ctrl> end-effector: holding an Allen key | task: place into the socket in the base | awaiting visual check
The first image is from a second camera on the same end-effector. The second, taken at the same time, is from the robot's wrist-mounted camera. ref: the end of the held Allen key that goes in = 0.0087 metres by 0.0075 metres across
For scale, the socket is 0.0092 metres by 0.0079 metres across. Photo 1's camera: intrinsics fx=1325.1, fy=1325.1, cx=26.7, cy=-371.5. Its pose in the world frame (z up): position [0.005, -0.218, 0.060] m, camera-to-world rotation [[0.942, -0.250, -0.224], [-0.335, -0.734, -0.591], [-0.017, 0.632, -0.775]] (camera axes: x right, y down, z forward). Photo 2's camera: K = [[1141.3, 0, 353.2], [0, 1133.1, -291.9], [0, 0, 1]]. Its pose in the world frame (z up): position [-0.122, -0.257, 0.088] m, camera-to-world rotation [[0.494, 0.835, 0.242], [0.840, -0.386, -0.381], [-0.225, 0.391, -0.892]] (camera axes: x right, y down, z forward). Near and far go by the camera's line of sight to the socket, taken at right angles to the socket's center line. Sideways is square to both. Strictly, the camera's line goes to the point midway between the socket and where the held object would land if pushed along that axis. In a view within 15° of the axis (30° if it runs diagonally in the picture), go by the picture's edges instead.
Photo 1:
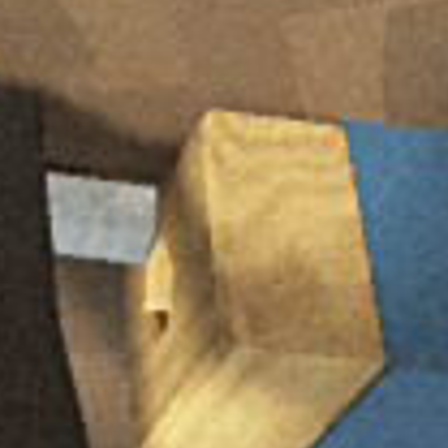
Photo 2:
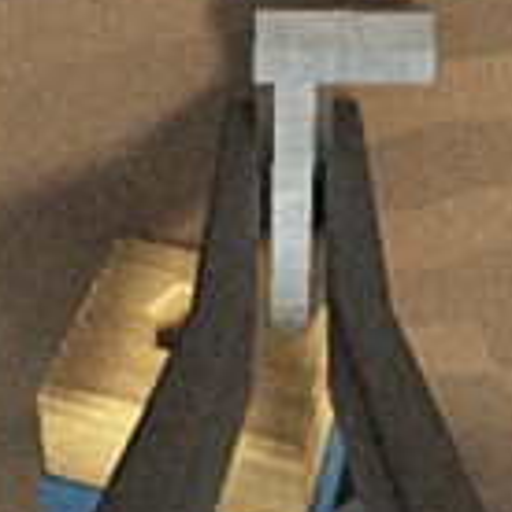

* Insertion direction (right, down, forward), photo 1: [0.98, 0.18, 0.12]
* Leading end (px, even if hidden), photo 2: x=289, y=309
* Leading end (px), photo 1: x=148, y=219
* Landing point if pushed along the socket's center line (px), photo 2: x=288, y=336
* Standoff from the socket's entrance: 4.9 mm
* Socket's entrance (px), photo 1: x=158, y=290
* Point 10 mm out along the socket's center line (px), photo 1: x=69, y=279

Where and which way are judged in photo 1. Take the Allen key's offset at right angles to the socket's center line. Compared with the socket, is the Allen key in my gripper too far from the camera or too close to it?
It's too close to the camera.

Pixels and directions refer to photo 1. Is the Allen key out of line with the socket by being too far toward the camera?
Yes

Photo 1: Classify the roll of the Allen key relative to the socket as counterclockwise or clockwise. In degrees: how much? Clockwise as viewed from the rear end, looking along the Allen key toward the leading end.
Counterclockwise, 15.4°
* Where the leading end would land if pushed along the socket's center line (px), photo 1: x=194, y=224
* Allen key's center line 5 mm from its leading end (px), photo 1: x=101, y=212
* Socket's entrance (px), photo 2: x=185, y=318
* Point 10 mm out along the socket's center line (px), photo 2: x=183, y=263

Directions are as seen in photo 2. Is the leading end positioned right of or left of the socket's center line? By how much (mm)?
Right, 13.0 mm
